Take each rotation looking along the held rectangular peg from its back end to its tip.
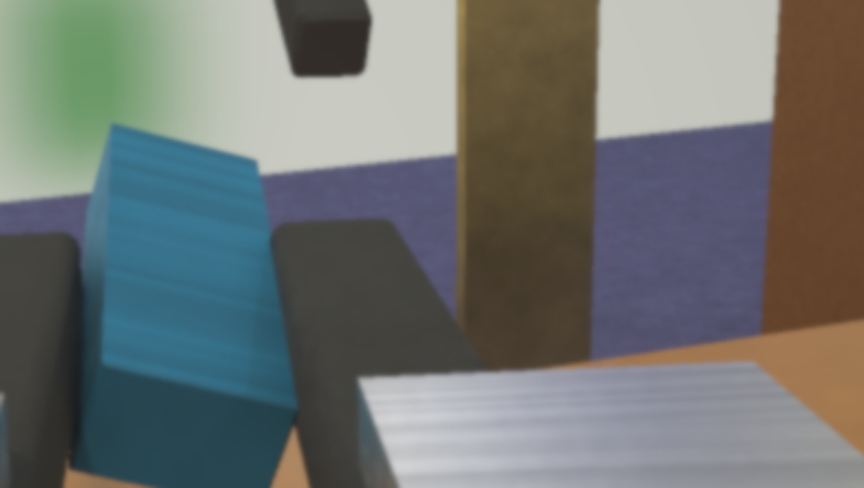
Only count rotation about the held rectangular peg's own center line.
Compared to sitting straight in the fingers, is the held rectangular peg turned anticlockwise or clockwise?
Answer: Clockwise

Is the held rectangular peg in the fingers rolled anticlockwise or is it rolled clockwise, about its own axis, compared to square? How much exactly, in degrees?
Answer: 18.0° clockwise

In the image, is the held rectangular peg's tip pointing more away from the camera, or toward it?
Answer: Away
